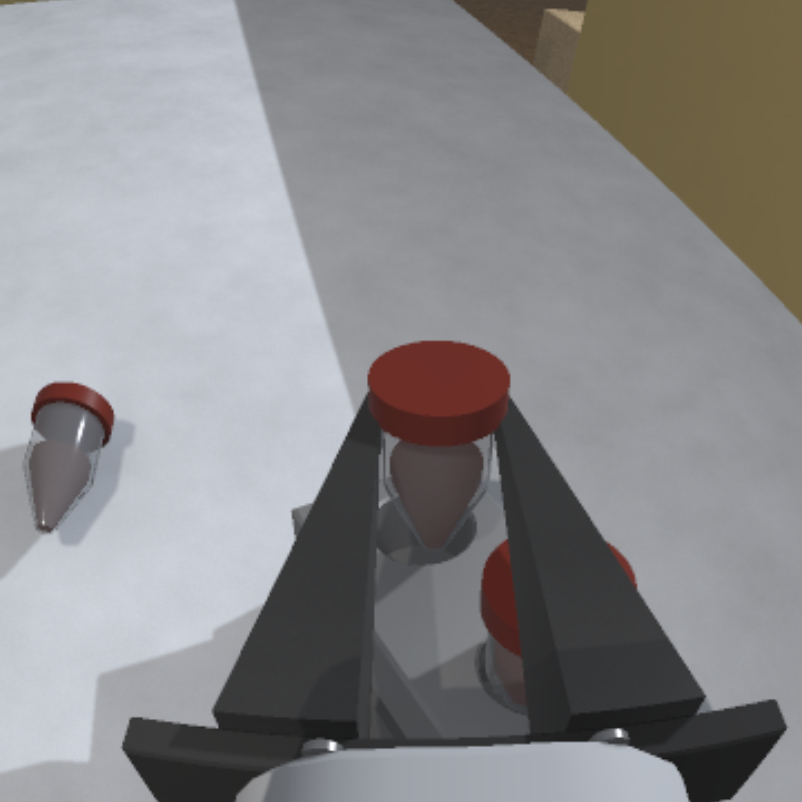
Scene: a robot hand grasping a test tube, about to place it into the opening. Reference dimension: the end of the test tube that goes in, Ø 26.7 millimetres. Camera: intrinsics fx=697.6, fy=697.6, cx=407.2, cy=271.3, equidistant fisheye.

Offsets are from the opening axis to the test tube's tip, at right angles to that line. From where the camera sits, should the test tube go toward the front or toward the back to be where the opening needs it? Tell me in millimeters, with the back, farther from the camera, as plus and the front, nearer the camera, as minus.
+9 mm
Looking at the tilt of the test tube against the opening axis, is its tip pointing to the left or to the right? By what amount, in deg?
0°
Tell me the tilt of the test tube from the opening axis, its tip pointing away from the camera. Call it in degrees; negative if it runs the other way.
0
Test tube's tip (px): (434, 543)
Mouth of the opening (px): (421, 525)
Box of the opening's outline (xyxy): [369, 491, 473, 562]
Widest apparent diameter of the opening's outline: 104 px
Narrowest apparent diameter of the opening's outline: 71 px
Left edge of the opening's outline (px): (369, 523)
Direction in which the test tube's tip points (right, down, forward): [0.00, 0.92, 0.40]
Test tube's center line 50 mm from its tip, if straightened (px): (438, 390)
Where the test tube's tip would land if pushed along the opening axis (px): (433, 548)
